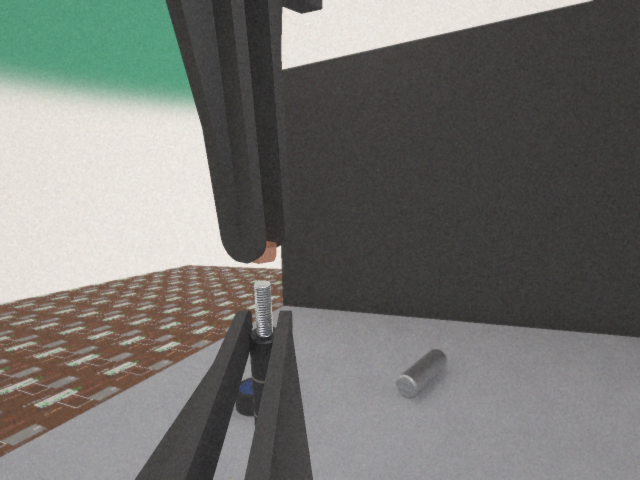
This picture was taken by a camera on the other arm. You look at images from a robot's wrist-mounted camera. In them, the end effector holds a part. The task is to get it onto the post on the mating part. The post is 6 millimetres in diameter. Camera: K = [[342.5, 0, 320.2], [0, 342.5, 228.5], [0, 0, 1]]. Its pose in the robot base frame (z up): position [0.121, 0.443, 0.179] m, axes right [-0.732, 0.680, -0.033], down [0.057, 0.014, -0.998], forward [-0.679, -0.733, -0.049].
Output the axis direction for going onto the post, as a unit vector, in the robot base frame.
[-0.13, -0.19, -0.97]

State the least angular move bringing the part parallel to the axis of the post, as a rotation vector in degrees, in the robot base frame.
[-2, 2, 0]

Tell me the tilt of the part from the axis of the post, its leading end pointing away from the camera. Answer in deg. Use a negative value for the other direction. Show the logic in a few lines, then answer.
If it were straight, the part would be seen about 69° from end-on
It's seen about 72° from end-on
Its tail end leans 72 - 69 = 3° away from the camera, so its leading end points towards the camera
Final answer: -3

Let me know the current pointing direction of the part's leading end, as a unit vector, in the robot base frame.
[-0.10, -0.16, -0.98]
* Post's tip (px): [262, 283]
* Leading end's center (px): [261, 258]
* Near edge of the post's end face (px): [262, 287]
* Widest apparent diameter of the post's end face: 17 px
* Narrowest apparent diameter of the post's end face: 7 px
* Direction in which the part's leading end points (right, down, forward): [0.00, 0.97, 0.23]
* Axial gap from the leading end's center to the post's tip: 8.4 mm
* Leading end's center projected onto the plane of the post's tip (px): [262, 281]
